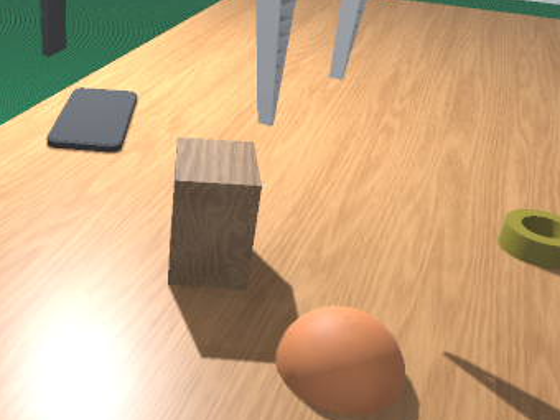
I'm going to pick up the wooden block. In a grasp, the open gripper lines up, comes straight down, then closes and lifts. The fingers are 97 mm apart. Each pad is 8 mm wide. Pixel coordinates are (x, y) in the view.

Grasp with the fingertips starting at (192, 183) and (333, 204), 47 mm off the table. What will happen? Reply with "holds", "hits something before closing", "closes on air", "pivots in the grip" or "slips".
hits something before closing
